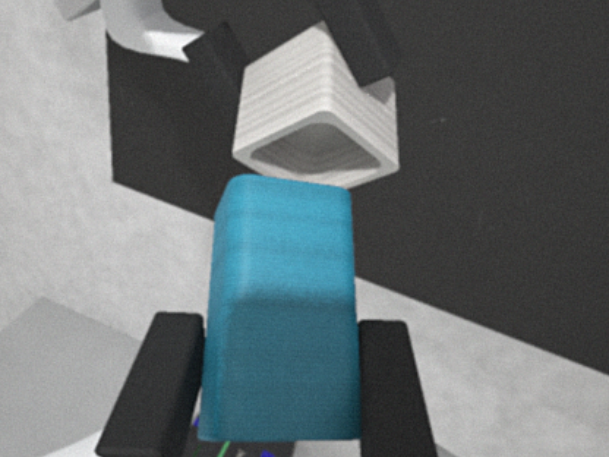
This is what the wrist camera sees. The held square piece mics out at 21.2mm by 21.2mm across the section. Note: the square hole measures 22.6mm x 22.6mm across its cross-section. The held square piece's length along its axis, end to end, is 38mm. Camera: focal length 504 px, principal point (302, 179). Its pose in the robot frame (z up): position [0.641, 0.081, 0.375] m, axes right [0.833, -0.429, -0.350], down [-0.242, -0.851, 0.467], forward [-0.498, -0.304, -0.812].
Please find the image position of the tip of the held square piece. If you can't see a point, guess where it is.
(279, 204)
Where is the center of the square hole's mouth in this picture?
(316, 161)
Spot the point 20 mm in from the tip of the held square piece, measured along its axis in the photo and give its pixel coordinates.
(278, 316)
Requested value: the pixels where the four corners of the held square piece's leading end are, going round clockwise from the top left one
(235, 171), (353, 188), (314, 229), (214, 218)
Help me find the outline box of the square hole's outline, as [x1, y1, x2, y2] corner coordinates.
[241, 117, 389, 196]
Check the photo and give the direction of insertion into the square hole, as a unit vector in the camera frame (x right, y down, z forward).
[0.05, -0.86, 0.50]
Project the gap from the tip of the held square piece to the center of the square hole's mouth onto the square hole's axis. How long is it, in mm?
16 mm
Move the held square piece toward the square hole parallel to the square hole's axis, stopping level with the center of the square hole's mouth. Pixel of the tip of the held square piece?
(286, 130)
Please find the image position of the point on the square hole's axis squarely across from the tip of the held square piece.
(313, 231)
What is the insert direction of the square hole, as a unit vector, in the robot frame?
[0.00, 0.56, -0.83]
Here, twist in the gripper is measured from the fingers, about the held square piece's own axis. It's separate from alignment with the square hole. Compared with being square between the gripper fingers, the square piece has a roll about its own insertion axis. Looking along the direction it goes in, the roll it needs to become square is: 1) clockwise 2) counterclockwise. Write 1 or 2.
2
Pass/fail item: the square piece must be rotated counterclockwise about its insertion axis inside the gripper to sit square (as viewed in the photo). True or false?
True
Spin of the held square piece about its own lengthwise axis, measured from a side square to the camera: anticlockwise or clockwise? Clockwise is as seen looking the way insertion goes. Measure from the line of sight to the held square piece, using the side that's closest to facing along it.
clockwise
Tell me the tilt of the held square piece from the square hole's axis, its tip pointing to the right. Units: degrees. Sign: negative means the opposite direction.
-3
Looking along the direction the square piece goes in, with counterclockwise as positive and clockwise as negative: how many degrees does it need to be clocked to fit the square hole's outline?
-32°
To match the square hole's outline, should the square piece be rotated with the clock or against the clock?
with
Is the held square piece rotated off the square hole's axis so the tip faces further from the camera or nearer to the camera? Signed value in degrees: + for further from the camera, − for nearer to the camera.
-4
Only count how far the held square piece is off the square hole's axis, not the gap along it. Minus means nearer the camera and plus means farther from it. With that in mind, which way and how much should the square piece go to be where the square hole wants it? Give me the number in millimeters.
+11 mm
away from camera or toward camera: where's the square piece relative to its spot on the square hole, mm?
toward camera, 11 mm
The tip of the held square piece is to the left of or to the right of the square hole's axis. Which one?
left
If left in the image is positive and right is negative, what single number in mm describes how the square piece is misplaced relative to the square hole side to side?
+7 mm
